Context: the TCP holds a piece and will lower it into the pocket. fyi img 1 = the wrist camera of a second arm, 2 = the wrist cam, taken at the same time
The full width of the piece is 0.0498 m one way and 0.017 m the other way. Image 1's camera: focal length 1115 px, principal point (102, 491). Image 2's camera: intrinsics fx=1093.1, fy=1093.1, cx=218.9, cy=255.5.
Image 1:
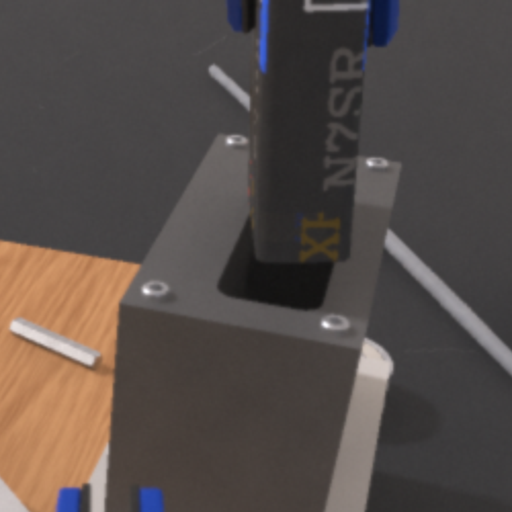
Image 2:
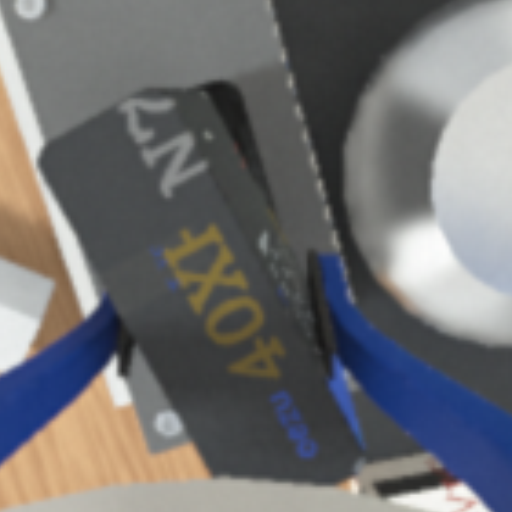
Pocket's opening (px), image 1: (288, 243)
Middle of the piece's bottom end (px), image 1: (294, 220)
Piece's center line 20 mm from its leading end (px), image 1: (299, 117)
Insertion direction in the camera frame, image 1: [-0.05, 0.78, 0.62]
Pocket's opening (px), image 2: (224, 233)
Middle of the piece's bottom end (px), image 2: (228, 234)
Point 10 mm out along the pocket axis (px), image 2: (230, 244)
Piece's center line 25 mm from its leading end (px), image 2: (221, 254)
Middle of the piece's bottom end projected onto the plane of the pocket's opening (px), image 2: (225, 229)
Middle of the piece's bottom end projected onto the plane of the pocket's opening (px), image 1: (290, 242)

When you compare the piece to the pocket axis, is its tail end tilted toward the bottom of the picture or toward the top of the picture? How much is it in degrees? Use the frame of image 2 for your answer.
Up, 4°

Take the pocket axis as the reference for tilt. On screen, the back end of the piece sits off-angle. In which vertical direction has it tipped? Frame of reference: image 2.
Up

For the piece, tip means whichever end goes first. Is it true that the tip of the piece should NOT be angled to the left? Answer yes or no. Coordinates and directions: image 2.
no

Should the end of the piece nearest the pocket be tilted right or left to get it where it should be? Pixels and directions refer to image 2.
left

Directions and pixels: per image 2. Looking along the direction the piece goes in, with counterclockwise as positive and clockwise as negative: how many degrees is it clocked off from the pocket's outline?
12°

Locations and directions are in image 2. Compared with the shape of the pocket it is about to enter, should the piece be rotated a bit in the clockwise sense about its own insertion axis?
Yes

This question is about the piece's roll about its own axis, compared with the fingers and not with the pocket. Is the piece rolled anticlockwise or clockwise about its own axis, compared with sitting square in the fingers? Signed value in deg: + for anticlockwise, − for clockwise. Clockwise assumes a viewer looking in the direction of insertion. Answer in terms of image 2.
+29
